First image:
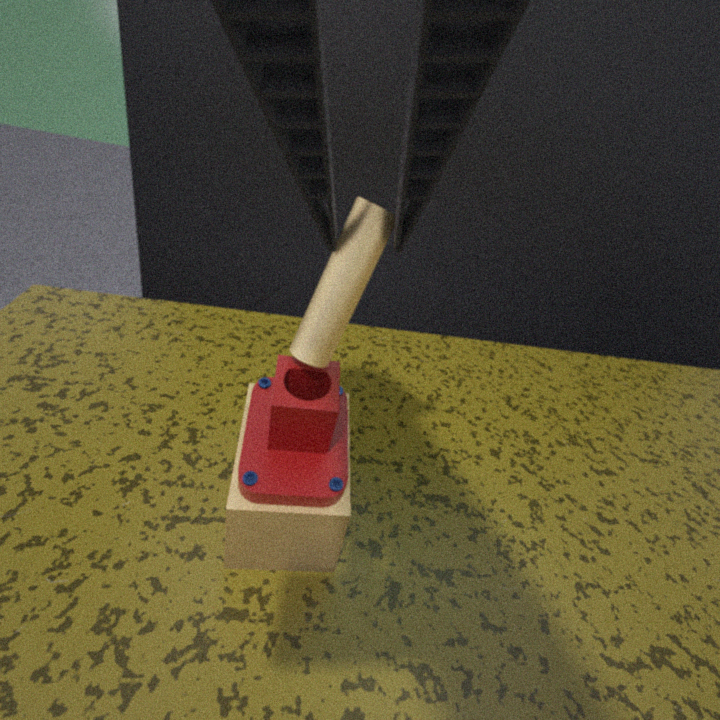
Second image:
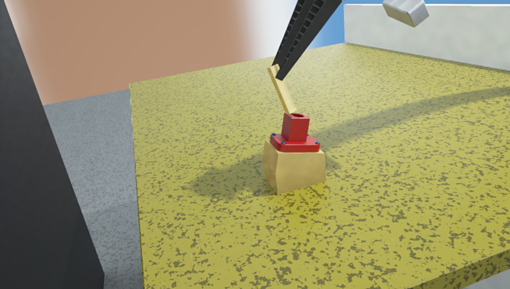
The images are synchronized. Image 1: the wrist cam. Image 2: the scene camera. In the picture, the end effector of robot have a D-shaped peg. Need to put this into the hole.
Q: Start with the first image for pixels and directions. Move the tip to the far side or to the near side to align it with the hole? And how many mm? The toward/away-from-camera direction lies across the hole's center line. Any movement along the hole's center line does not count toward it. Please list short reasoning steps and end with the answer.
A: The first image: tip at (308, 356), hole at (307, 381)
The second image: tip at (290, 112), hole at (296, 115)
Let g be the gap along the axis, d the offset away from the first image's camera, and s the offset to the right in the first image
s ≈ -1.3 mm
In the first image it looks 9.8 mm out along the axis: 0.64 g + 0.77 d = 9.8
In the second image it looks 2.9 mm out along the axis: 0.97 g - 0.08 d + 0.22 s = 2.9
Solving: g = 4.1 mm, d = 9.4 mm
Answer: near side, 9.4 mm

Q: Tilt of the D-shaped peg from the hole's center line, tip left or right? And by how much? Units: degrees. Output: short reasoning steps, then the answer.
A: Tip at (308, 356)
50 mm back along its center line: (362, 241)
If it were straight, that would be at (327, 252)
The difference has a component of 34.5 px right
At about 2.89 px/mm, that's 34.5 / 2.89 = 11.9 mm
Its back end leans asin(11.9 / 50) = 14° that way, so its tip points left
Answer: left, 14°

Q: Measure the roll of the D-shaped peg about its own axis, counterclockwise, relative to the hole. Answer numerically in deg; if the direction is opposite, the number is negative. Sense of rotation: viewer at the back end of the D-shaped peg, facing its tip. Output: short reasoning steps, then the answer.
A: Across its tip, its midline runs from (289, 349) to (327, 363)
Matched to the hole, that would run from (289, 349) to (327, 363)
So it's rolled about 0°
Answer: 0

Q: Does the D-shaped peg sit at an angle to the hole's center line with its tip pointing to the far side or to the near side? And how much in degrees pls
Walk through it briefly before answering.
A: If it were straight, the D-shaped peg would be seen about 43° from end-on
It's seen about 71° from end-on
Its back end leans 71 - 43 = 28° to the far side, so its tip points to the near side
Answer: near side, 28°
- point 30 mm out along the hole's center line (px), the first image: (317, 327)
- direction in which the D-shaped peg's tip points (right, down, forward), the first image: [-0.43, 0.86, 0.28]
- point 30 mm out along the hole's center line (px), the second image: (300, 92)
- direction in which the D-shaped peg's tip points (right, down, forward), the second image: [0.40, 0.90, 0.17]
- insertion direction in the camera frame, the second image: [-0.11, 0.94, 0.32]
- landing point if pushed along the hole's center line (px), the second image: (290, 115)
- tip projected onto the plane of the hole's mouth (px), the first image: (307, 363)

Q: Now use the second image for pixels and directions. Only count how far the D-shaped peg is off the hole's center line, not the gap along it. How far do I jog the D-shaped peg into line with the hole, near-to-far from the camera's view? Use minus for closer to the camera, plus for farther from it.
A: +4.5 mm

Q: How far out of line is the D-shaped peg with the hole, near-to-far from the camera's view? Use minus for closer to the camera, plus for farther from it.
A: -4.5 mm

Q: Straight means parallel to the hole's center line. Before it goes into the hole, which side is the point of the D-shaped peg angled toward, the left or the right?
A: It's angled toward the right.

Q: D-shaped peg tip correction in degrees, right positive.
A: -31
